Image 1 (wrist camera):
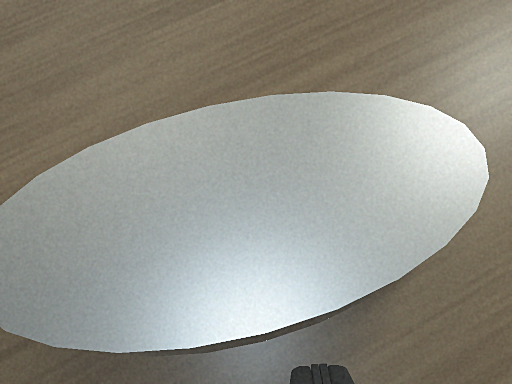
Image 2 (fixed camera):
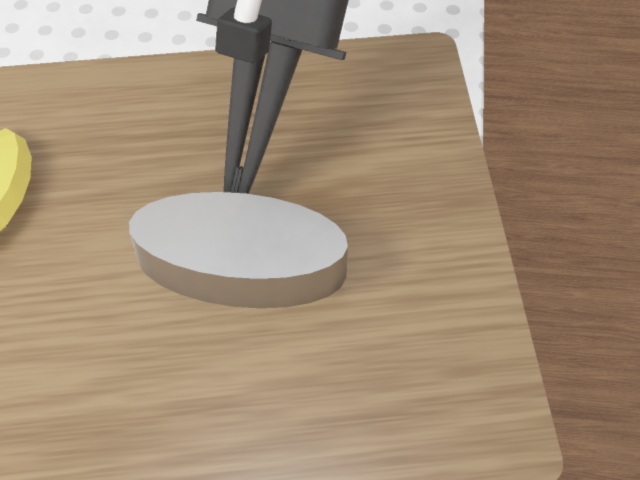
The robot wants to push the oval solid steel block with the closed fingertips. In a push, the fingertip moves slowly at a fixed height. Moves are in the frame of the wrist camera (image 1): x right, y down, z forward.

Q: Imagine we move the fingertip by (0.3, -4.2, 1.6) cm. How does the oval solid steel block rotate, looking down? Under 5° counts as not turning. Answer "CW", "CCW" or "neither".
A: CCW

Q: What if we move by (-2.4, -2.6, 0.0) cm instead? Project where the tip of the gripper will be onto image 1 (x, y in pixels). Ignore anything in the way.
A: (241, 290)

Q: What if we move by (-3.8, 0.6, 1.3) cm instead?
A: (200, 378)
